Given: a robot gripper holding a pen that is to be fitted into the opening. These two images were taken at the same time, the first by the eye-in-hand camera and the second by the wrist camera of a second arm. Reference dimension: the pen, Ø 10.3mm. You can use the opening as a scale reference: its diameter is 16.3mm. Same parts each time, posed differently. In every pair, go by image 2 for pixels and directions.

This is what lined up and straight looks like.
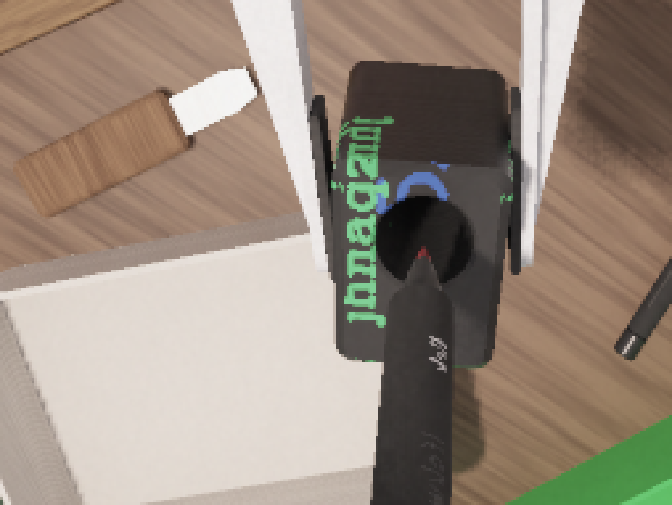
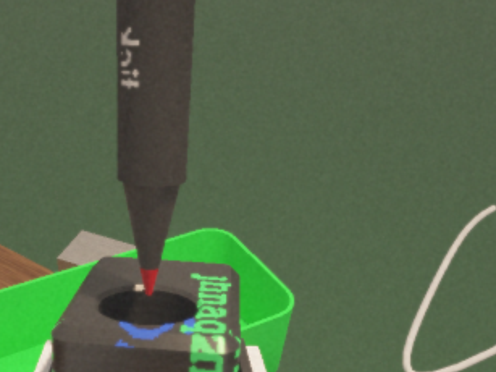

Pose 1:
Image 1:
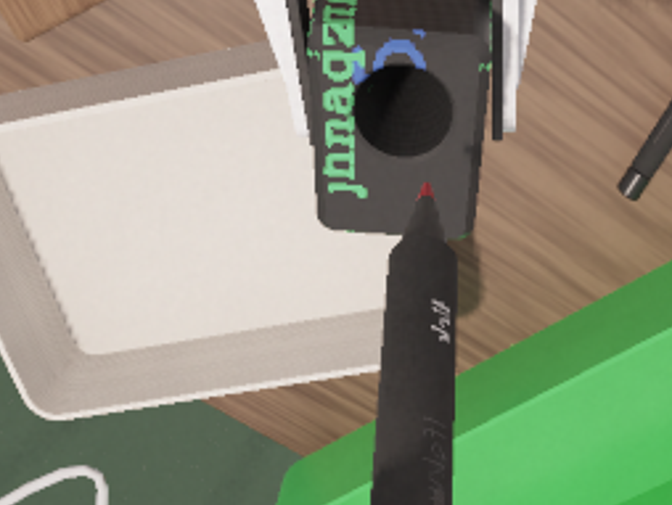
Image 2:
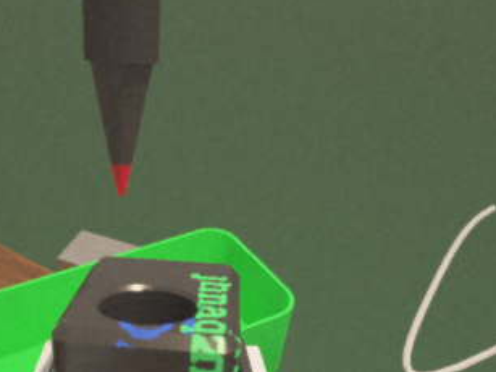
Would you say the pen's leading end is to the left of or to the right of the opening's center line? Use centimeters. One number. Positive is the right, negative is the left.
-0.4
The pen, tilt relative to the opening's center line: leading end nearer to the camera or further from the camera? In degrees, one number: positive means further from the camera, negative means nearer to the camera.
0
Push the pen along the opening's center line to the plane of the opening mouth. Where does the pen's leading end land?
(120, 301)

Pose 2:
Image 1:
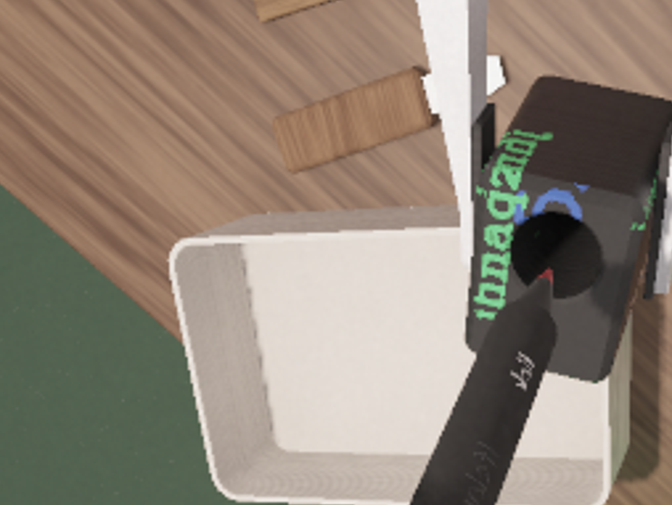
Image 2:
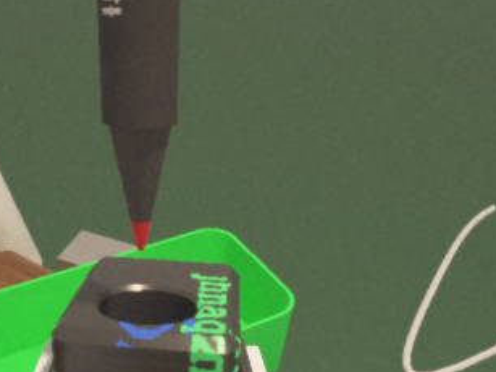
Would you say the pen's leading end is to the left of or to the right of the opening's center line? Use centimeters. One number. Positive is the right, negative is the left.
-0.1
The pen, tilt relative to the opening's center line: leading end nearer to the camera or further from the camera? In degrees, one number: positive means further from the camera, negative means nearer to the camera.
2
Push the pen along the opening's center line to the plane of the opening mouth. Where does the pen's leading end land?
(139, 311)
